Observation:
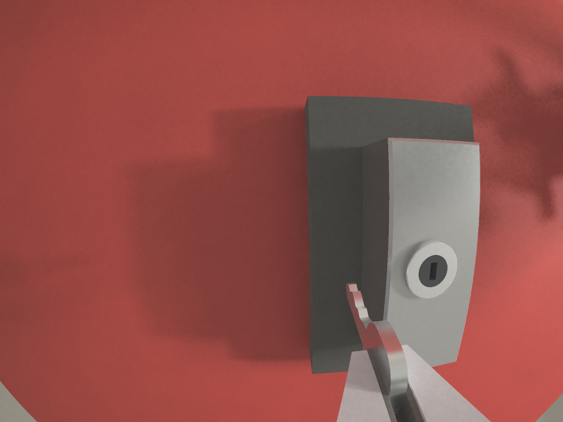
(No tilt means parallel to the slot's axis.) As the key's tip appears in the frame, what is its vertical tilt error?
Tip tilted up

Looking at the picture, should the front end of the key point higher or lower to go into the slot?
lower

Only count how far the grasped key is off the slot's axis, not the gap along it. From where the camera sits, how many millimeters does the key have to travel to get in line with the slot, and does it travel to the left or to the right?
32.9 mm, to the right

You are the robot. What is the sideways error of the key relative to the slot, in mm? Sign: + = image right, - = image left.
-32.9 mm

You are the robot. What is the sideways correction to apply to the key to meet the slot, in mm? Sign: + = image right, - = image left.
+32.9 mm

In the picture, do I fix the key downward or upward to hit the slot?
Fix it upward in the picture.

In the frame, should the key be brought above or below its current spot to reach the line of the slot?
Above
